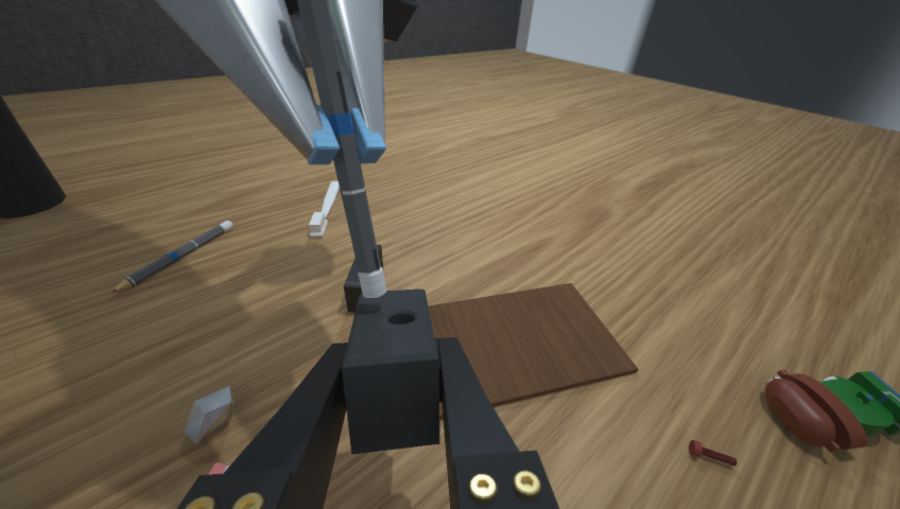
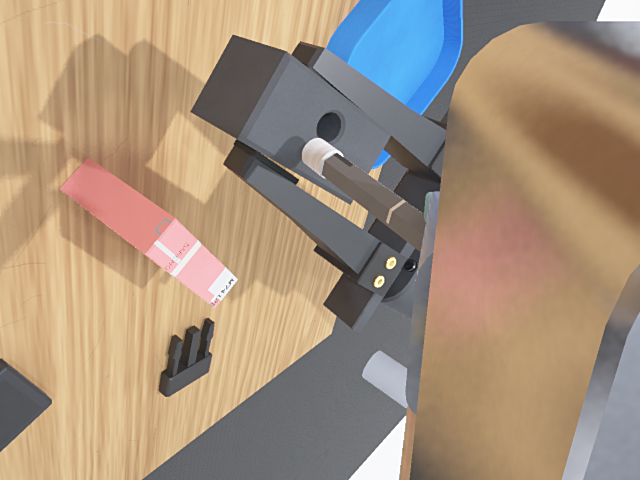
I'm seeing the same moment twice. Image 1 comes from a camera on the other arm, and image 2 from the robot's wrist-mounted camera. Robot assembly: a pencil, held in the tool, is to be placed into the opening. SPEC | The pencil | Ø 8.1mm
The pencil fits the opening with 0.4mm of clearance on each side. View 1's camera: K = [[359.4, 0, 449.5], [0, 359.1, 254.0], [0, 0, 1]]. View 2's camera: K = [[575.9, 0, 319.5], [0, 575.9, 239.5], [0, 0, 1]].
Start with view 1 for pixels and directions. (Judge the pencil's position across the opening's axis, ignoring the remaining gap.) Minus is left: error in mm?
-8.2 mm

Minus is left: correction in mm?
8.2 mm

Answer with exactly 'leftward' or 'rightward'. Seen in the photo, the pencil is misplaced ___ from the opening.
leftward

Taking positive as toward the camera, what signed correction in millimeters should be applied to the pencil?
+7.0 mm

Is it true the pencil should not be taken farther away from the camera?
Yes

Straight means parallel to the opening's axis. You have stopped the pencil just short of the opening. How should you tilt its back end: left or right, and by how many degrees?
Right, 7°

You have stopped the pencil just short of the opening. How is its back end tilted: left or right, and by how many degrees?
Left, 7°

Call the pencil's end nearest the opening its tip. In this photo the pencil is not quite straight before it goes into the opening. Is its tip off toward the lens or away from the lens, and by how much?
Away from the lens, 4°

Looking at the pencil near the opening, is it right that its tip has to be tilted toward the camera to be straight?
Yes

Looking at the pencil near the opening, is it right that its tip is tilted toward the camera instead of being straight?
No
